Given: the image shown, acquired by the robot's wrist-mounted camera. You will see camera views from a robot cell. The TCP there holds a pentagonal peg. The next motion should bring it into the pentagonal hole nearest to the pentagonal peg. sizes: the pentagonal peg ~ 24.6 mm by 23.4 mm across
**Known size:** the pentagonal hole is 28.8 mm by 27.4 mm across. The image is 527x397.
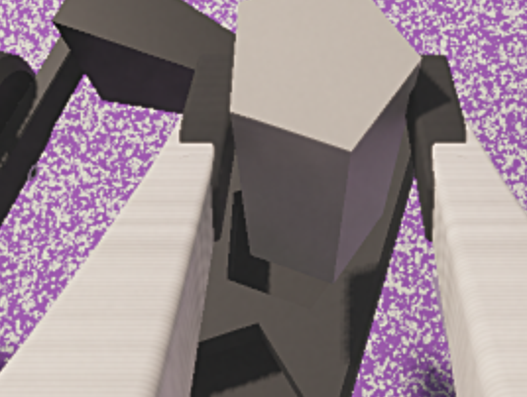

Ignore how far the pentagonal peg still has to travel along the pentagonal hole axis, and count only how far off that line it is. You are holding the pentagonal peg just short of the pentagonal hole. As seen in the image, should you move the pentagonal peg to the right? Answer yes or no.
No
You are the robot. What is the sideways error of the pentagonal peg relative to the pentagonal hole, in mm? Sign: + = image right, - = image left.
+4 mm
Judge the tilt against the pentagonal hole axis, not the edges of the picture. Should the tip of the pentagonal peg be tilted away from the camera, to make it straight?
No
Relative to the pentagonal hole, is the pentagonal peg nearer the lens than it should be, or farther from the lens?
Nearer
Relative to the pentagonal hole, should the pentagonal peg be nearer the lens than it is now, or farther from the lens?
Farther
